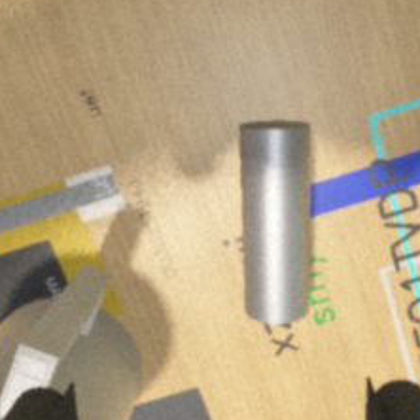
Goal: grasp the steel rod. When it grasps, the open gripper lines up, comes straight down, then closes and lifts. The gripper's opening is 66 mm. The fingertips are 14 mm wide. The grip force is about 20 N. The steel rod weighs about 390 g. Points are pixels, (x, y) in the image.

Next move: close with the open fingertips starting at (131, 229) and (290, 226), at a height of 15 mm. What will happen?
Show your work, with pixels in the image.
Way in: a finger hits the steel rod at (292, 252).
Answer: A finger hits the steel rod on the way in.
